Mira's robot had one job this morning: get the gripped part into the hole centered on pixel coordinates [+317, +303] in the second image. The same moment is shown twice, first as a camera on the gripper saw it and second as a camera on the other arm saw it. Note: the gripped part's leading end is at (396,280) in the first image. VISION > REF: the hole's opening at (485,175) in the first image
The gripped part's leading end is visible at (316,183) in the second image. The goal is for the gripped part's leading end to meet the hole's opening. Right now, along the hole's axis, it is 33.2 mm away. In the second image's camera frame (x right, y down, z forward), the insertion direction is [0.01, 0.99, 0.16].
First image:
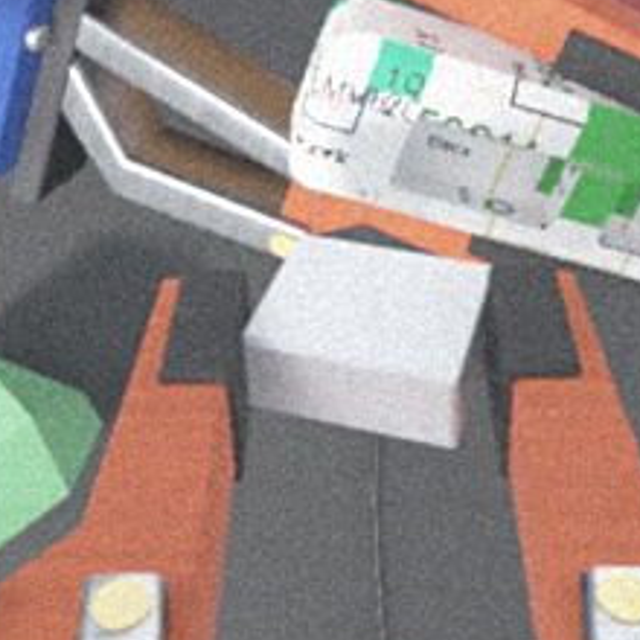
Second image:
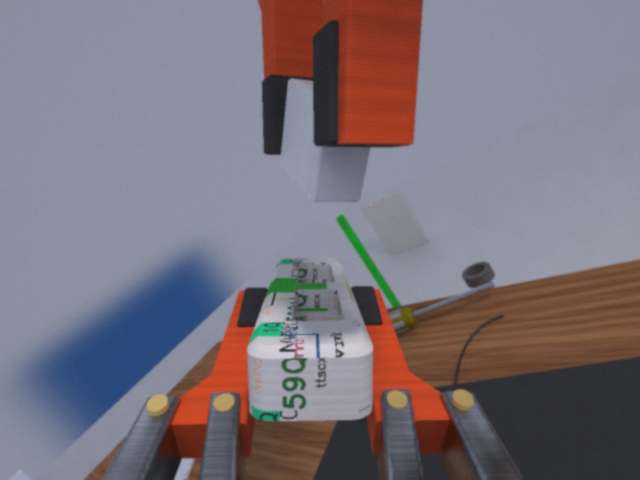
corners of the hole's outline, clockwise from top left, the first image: (416,114), (584,164), (549,232), (386,185)
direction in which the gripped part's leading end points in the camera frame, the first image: [0.30, -0.49, 0.82]
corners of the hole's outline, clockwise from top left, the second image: (295,289), (337,289), (345,320), (291,321)
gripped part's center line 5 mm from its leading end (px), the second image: (319,160)
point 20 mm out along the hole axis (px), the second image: (316,231)
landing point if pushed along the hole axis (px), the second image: (317,325)
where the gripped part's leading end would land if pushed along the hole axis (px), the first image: (385,143)
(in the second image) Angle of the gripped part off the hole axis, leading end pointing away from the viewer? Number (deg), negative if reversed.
16.5
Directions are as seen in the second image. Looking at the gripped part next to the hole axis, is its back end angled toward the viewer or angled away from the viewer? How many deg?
16.5 degrees toward
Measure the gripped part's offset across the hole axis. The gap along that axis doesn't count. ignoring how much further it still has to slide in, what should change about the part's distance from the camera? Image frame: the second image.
make it farther
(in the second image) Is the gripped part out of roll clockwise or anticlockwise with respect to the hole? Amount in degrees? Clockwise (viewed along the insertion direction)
20.2 degrees anticlockwise
